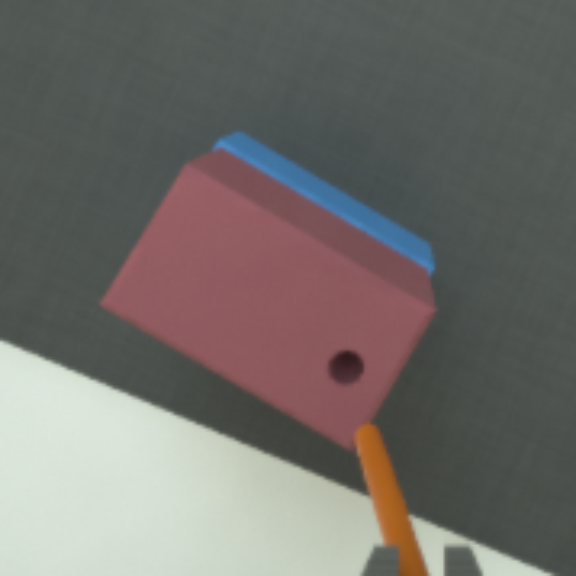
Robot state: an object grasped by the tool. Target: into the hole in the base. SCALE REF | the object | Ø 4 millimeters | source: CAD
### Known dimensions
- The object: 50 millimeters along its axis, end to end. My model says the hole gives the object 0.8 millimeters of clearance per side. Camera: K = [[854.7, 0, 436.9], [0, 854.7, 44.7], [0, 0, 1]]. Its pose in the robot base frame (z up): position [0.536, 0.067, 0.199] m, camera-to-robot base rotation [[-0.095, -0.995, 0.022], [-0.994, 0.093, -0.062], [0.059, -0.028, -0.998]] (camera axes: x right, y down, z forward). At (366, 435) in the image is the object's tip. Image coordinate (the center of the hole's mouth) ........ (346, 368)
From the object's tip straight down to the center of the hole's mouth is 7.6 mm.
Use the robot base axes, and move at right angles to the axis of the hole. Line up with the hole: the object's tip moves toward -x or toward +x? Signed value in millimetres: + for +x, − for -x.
+8.1
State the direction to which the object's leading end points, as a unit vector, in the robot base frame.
[0.03, 0.16, -0.99]
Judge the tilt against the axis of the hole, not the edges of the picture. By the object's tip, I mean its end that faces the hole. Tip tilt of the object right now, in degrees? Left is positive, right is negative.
+9°
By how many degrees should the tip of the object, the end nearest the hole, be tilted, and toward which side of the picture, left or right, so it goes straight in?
9° to the right
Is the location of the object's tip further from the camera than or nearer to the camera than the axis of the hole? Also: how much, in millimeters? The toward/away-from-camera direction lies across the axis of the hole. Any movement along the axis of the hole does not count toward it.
7.4 mm further
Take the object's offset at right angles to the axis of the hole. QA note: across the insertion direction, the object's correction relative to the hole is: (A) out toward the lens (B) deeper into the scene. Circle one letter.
A
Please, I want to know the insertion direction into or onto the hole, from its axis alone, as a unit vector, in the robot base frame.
[0.00, 0.00, -1.00]
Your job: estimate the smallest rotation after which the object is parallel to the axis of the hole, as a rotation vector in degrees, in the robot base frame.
[-9, 2, 0]
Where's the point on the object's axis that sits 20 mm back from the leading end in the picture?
(387, 499)
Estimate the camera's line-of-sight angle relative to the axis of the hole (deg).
19
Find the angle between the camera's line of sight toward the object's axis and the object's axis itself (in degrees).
25
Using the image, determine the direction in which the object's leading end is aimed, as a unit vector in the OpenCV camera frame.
[-0.22, 0.01, 0.98]
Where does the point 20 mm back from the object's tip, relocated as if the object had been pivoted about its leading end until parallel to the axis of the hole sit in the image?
(363, 498)
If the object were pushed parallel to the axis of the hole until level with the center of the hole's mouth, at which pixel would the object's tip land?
(367, 415)
